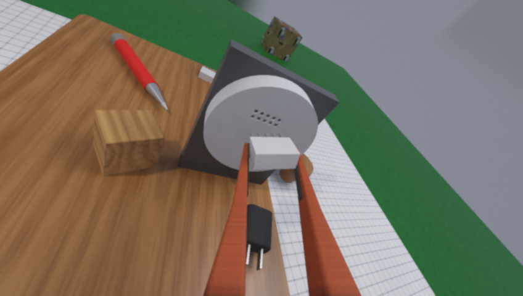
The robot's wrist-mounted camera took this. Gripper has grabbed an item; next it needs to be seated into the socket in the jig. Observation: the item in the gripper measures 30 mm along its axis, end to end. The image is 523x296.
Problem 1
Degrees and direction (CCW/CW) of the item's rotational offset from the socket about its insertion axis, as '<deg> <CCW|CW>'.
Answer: 19 CCW
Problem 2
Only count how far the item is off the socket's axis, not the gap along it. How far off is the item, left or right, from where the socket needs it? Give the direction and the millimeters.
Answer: 3.5 mm left
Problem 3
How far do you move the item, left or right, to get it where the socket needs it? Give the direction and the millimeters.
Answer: 3.5 mm right
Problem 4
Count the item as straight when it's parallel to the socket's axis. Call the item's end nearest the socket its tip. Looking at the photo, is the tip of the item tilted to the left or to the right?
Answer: To the left.
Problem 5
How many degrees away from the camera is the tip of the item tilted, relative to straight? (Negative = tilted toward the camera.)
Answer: 13°
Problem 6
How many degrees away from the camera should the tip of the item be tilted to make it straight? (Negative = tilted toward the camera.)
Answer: -13°
